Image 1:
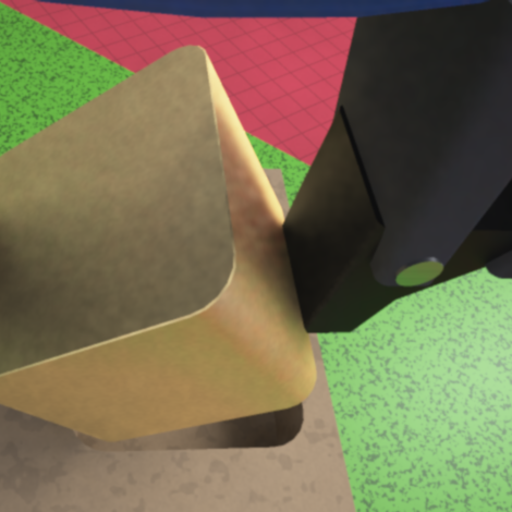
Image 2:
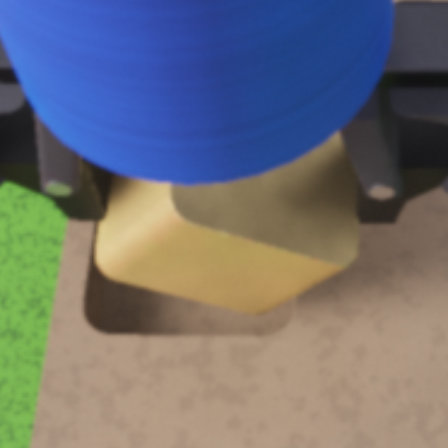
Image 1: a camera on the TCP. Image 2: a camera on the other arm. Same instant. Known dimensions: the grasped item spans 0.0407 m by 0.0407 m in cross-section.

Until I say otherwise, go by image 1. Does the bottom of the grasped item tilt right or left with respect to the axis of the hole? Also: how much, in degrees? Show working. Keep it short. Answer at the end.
Bottom at (185, 317)
30 mm back along its center line: (80, 220)
If it were straight, that would be at (216, 199)
The difference has a component of 128.7 px left
At about 7.87 px/mm, that's 128.7 / 7.87 = 16.4 mm
Its top leans asin(16.4 / 30) = 33° that way, so its bottom points right
Final answer: right, 33 degrees
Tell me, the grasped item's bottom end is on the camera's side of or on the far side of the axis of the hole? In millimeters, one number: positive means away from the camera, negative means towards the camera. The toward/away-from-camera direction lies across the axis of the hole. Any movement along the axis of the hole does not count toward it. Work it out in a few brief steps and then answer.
Image 1: bottom at (185, 317), hole at (183, 339)
Image 2: bottom at (195, 206), hole at (195, 237)
Let g be the gap along the axis, d the offset away from image 1's camera, and s the offset to the right in image 1
s ≈ -0.7 mm
In image 1 it looks 4.0 mm out along the axis: 0.45 g + 0.89 d + 0.01 s = 4.0
In image 2 it looks 6.2 mm out along the axis: 0.46 g - 0.73 d + 0.51 s = 6.2
Solving: g = 11.9 mm, d = -1.5 mm
Final answer: -1.5
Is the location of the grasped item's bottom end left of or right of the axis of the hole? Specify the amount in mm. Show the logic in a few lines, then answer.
Bottom at (185, 317), hole at (183, 339)
Gap along the axis ≈ 12.0 mm
Pushed straight in, it lands at (178, 344)
Its miss has a component of 3.5 px left
Scale that way ≈ 4.87 px/mm
Offset = 3.5 / 4.87 = 0.7 mm
Final answer: left, 0.7 mm
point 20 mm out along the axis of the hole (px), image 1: (198, 287)
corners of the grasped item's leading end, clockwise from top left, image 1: (98, 263), (277, 189), (323, 401), (92, 446)
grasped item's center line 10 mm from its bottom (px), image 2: (218, 189)
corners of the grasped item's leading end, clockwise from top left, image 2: (118, 94), (283, 149), (272, 320), (91, 274)
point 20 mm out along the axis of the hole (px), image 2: (184, 194)
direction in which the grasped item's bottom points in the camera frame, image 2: [-0.56, 0.43, 0.71]
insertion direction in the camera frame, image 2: [0.00, 0.56, 0.83]
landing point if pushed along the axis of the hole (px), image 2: (201, 232)
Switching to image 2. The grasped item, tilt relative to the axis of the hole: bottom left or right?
left
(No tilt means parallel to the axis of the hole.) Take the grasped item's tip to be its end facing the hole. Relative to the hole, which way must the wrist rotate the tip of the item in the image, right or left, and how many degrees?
Right, 32 degrees
